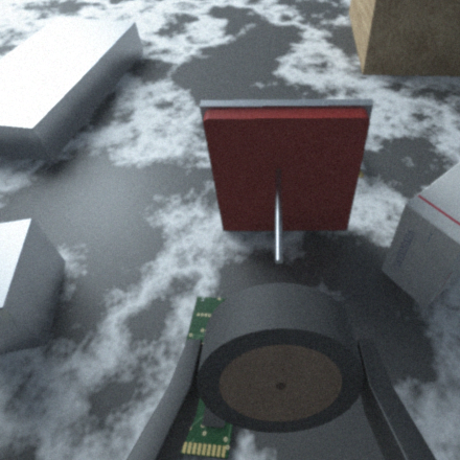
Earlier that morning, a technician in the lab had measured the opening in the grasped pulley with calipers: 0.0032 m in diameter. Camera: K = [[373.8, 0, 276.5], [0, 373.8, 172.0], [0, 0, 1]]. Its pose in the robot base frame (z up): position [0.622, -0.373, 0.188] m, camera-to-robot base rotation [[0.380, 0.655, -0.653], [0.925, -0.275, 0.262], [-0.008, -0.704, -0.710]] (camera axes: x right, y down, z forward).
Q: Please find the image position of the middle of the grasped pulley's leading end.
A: [279, 335]
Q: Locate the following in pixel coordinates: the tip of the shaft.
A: [279, 261]
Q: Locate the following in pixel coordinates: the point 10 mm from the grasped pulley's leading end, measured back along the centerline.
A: [280, 362]
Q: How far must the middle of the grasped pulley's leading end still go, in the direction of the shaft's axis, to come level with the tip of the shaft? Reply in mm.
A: 27.9 mm
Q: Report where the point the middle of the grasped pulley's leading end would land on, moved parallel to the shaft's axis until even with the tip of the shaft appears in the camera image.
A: [278, 264]
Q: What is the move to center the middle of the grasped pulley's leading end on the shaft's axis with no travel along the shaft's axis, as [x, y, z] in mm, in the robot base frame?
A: [0.1, 0.1, 2.1]
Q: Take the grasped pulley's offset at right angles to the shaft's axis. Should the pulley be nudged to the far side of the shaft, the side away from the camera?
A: No
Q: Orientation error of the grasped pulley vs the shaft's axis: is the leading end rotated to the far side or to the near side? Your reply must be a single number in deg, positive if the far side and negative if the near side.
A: 17.7
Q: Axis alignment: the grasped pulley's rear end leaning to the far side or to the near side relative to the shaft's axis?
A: Near side
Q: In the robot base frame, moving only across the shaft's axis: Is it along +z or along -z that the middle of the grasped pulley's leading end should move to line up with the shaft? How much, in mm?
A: 2.1 mm +z
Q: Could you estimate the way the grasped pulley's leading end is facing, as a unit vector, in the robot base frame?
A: [-0.89, 0.34, -0.30]
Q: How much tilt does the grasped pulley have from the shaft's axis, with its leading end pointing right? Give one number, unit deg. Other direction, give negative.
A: -1.4
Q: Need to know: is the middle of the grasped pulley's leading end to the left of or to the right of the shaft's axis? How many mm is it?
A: 0.2 mm left
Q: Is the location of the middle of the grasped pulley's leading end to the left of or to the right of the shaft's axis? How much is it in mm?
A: 0.2 mm left
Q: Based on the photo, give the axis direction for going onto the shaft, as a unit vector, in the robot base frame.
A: [-0.93, 0.38, 0.00]
